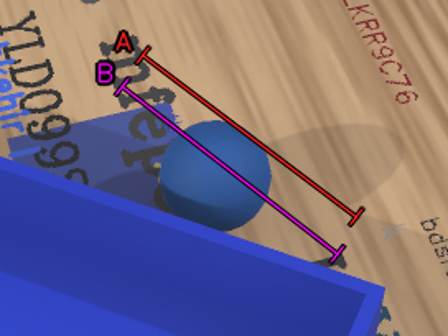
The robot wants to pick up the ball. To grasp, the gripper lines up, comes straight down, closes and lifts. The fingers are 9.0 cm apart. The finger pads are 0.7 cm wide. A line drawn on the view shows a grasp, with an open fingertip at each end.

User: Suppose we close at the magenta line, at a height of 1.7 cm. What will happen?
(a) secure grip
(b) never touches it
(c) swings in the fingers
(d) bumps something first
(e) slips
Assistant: a
